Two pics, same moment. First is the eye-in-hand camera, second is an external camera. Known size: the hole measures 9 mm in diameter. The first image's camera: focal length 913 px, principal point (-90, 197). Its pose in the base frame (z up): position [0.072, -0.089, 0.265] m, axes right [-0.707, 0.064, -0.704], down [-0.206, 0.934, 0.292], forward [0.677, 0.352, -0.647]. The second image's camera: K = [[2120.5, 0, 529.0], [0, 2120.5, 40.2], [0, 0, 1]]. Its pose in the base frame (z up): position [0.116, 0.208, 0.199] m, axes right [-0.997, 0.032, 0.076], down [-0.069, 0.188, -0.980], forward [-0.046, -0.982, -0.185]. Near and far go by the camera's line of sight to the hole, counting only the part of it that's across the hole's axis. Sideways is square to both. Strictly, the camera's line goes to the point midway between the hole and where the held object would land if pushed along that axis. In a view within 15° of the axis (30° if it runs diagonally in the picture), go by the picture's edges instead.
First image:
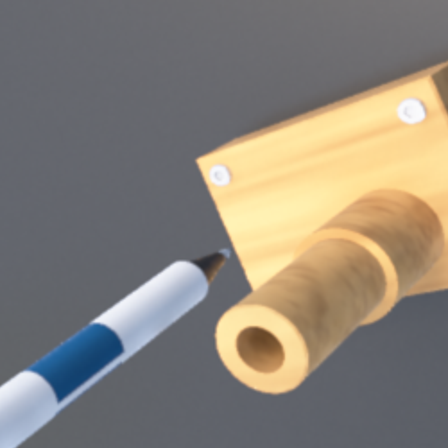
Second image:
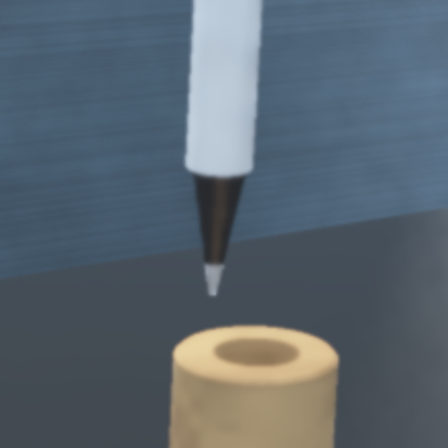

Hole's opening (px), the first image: (259, 349)
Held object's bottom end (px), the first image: (230, 249)
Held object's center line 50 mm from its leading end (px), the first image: (60, 377)
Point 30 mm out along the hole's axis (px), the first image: (171, 427)
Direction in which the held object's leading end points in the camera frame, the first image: [0.70, -0.32, 0.64]
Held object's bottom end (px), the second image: (212, 294)
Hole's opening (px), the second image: (256, 352)
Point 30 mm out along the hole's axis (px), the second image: (272, 68)
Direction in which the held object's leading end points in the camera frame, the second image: [-0.08, 0.97, 0.21]
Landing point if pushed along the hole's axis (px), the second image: (212, 295)
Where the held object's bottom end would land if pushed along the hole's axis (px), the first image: (230, 249)
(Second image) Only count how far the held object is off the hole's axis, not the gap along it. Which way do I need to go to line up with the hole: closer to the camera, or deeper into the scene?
Closer to the camera.
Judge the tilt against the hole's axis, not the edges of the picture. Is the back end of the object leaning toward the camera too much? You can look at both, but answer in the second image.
Yes
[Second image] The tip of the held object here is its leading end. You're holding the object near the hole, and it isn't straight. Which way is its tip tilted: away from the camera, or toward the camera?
away
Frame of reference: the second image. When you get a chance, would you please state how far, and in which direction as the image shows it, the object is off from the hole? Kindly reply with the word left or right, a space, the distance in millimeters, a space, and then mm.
left 5.0 mm
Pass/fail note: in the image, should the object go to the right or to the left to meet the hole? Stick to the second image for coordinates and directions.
To the right
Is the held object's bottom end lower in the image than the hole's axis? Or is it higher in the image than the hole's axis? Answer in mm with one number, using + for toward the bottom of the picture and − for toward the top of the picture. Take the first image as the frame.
-16.3
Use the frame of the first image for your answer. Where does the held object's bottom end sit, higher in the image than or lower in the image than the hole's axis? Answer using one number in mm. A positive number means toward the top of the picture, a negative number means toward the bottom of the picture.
+16.3
